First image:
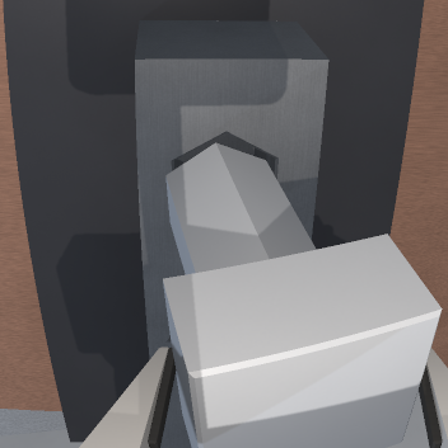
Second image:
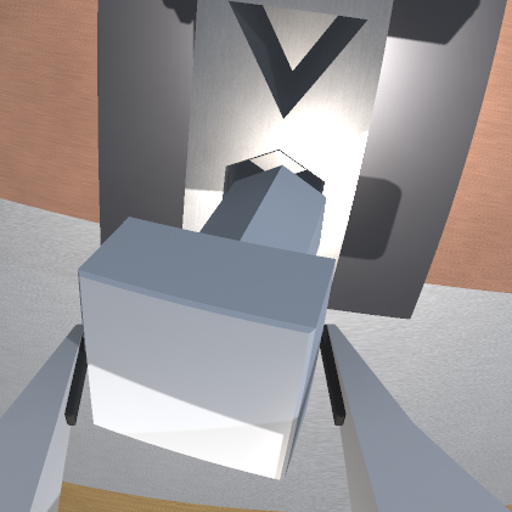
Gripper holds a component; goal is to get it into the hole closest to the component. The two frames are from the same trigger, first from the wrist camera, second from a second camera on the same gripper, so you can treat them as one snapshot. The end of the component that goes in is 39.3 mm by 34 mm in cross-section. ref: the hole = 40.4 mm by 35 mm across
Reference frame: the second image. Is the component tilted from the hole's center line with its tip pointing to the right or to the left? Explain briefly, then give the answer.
Tip at (278, 211)
50 mm back along its center line: (239, 287)
If it were straight, that would be at (261, 305)
The difference has a component of 24.1 px to the left
At about 3.34 px/mm, that's 24.1 / 3.34 = 7.2 mm
Its back end leans asin(7.2 / 50) = 8° that way, so its tip points to the right
=> Right
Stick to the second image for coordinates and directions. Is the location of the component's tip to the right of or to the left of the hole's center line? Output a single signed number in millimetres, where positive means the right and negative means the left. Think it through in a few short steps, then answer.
Tip at (278, 211), hole at (271, 197)
Gap along the axis ≈ 5.4 mm
Pushed straight in, it lands at (279, 203)
Its miss has a component of 9.2 px to the right
Scale that way ≈ 2.66 px/mm
Offset = 9.2 / 2.66 = 3.5 mm
=> 3.5
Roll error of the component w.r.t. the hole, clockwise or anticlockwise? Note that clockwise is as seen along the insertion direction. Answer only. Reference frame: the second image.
Anticlockwise
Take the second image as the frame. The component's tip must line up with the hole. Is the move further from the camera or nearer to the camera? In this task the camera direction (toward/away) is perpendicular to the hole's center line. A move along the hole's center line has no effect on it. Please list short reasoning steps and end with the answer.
The second image: tip at (278, 211), hole at (271, 197)
The first image: tip at (216, 189), hole at (224, 186)
Let g be the gap along the axis, d the offset away from the second image's camera, and s the offset to the right in the second image
s ≈ 3.4 mm
In the second image it looks 4.5 mm out along the axis: 0.56 g + 0.83 d - 0.01 s = 4.5
In the first image it looks 0.5 mm out along the axis: 0.5 g - 0.85 d - 0.19 s = 0.5
Solving: g = 5.4 mm, d = 1.8 mm
=> Nearer
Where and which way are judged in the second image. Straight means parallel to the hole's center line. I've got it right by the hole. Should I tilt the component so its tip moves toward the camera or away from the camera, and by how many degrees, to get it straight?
Tip toward the camera, 6°
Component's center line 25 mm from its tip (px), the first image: (235, 235)
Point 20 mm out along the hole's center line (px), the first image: (231, 216)
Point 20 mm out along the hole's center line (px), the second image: (265, 229)
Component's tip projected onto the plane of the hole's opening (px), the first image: (215, 182)
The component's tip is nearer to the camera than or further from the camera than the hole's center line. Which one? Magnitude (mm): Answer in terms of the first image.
2.5 mm nearer
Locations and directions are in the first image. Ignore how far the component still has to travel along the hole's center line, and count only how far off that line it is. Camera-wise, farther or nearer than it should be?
Nearer
